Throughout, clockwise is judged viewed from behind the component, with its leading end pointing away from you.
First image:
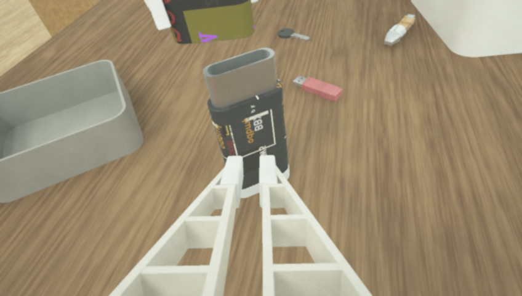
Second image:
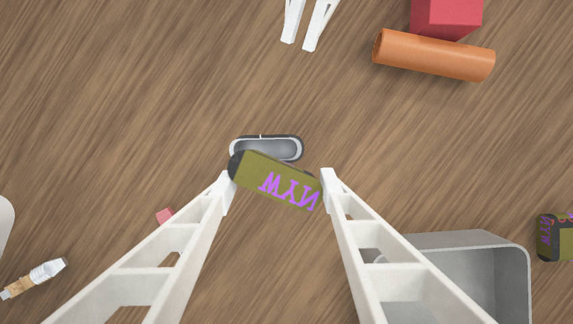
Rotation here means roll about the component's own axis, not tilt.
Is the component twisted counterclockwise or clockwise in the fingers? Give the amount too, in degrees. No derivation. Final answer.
clockwise, 24°

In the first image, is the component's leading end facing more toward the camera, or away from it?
away
